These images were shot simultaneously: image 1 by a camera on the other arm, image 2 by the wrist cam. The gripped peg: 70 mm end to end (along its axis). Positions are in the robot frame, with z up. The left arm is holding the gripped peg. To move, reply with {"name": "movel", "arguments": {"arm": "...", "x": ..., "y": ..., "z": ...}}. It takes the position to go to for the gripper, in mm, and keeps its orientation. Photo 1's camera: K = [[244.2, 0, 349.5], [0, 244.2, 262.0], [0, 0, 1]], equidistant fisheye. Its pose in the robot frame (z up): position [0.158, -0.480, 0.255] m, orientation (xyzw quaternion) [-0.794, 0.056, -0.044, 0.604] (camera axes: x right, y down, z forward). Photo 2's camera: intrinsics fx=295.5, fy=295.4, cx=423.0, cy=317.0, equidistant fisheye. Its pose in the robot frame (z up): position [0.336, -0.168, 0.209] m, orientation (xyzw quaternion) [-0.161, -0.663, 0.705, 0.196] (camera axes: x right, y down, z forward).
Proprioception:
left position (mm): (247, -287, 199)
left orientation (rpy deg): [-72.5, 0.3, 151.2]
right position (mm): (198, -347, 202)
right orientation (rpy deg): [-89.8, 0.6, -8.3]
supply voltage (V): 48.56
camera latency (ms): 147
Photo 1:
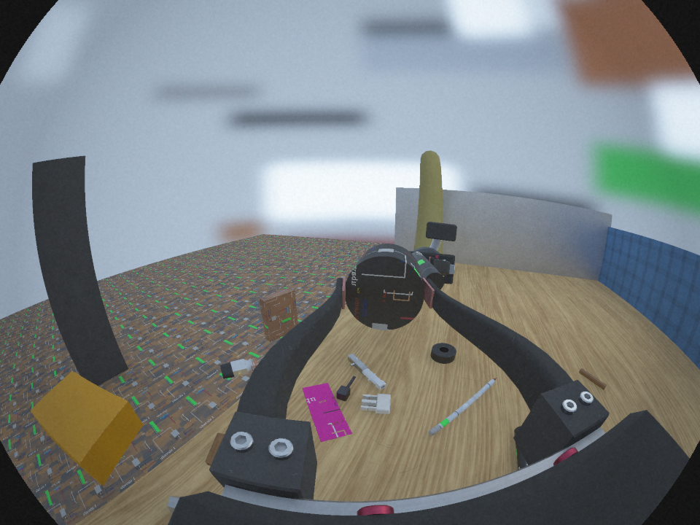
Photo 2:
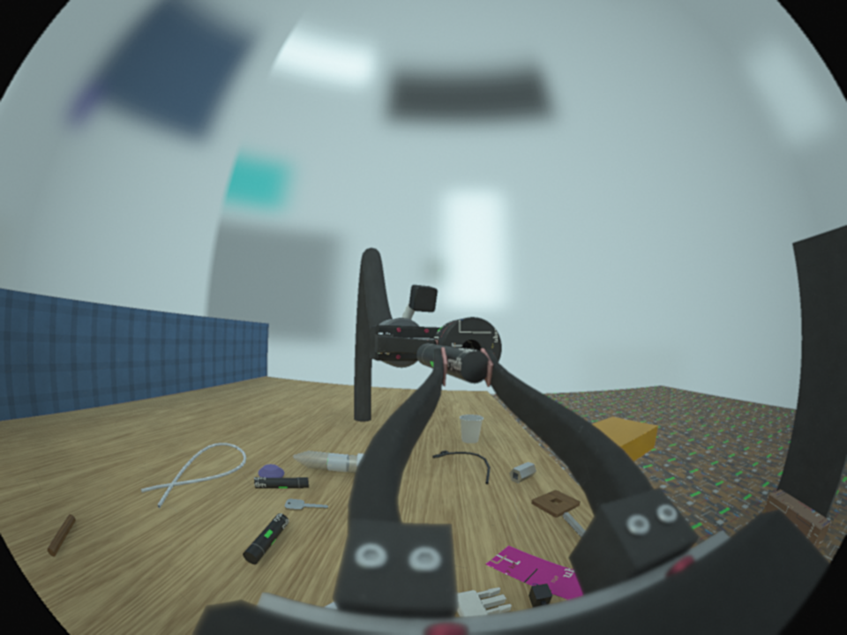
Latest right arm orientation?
[-89.8, 0.6, -8.3]

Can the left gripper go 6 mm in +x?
{"name": "movel", "arguments": {"arm": "left", "x": 253, "y": -287, "z": 199}}
